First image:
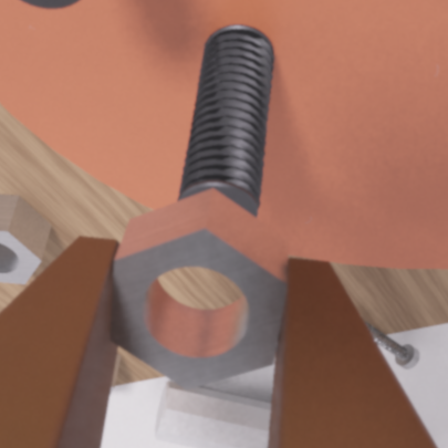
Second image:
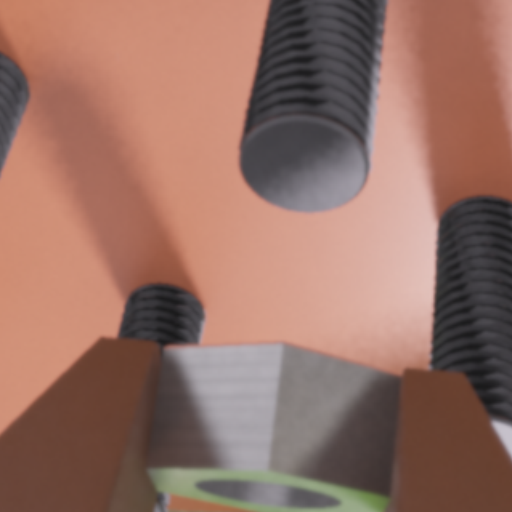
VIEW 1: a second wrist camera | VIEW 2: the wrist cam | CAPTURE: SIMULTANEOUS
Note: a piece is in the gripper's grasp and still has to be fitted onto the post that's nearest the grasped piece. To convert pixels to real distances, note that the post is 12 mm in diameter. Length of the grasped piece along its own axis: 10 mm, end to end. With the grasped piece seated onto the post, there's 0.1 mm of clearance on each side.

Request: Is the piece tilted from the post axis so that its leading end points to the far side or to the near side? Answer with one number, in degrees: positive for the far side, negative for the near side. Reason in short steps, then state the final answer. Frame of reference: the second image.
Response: If it were straight, the piece would be seen about 52° from end-on
It's seen about 76° from end-on
Its tail end leans 76 - 52 = 24° to the far side, so its leading end points to the near side
Answer: -24
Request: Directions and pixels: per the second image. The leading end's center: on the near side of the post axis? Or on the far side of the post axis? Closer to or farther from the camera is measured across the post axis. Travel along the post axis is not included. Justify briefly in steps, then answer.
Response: The second image: leading end at (281, 375), post at (302, 168)
The first image: leading end at (204, 267), post at (217, 211)
Let g be the gap along the axis, d the offset away from the second image's camera, and s the offset to the right in the second image
s ≈ 0.8 mm
In the second image it looks 17.4 mm out along the axis: 0.68 g + 0.73 d = 17.4
In the first image it looks 7.1 mm out along the axis: 0.78 g - 0.63 d - 0.01 s = 7.1
Solving: g = 16.2 mm, d = 8.8 mm
Answer: far side
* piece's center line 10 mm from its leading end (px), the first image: (195, 312)
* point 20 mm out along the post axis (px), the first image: (201, 330)
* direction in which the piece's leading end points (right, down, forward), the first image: [0.15, -0.48, 0.87]
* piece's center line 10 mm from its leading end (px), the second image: (267, 492)
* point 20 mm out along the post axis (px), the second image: (276, 343)
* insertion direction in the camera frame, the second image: [0.15, -0.76, 0.63]
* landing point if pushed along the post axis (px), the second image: (301, 238)
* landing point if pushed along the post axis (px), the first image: (217, 169)
